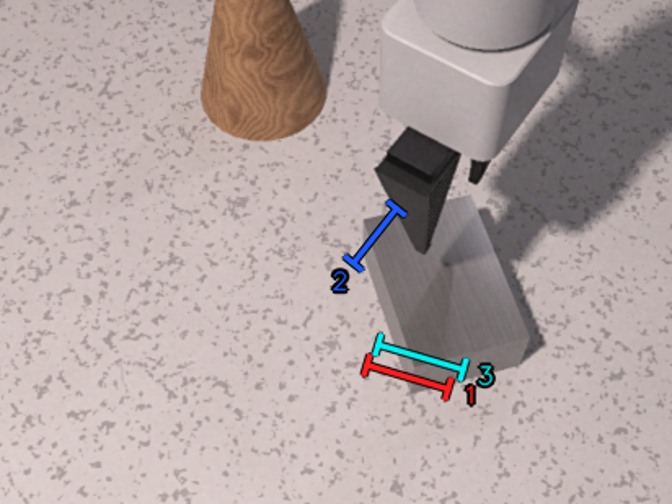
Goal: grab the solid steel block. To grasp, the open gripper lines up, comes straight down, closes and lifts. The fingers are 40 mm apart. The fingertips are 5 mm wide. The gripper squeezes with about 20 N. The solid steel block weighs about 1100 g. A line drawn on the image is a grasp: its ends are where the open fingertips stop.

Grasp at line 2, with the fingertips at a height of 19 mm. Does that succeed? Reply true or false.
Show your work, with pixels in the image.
Open fingertips: (353, 263) and (396, 208)
Way in: clear.
The fingers overlap it by 11 mm from their tips.
They meet a corner or a slope.
That's too steep for friction to hold.
Answer: false
